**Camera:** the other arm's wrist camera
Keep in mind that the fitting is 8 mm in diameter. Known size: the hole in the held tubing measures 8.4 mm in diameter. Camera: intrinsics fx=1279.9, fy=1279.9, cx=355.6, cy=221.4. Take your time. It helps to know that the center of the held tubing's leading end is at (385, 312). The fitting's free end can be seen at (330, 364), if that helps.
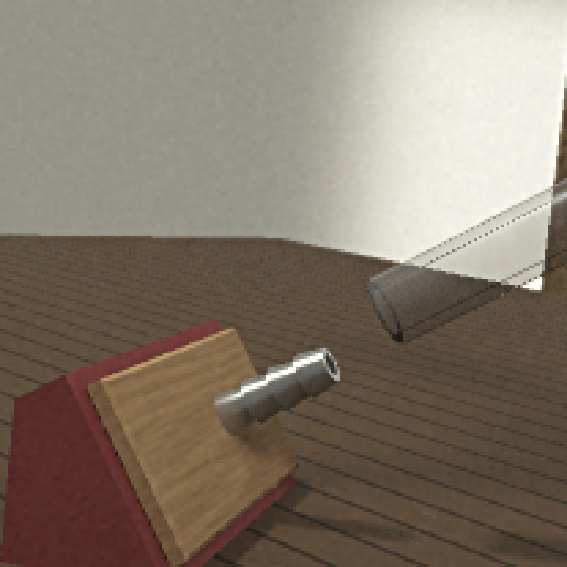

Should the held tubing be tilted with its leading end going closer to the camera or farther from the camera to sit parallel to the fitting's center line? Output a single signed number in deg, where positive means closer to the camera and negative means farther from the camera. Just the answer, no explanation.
0
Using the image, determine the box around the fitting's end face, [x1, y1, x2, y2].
[321, 347, 340, 381]
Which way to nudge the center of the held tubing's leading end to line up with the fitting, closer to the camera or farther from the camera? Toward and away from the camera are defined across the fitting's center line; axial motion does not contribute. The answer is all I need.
Closer
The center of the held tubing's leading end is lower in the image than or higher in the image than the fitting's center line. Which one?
Higher
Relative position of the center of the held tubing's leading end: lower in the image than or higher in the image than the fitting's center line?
Higher
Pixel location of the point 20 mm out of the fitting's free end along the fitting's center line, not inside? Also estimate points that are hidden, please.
(435, 313)
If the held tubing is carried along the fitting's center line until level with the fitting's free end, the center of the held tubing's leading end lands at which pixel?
(325, 341)
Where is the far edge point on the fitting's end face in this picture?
(335, 361)
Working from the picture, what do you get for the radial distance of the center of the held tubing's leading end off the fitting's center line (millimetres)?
4.8 mm
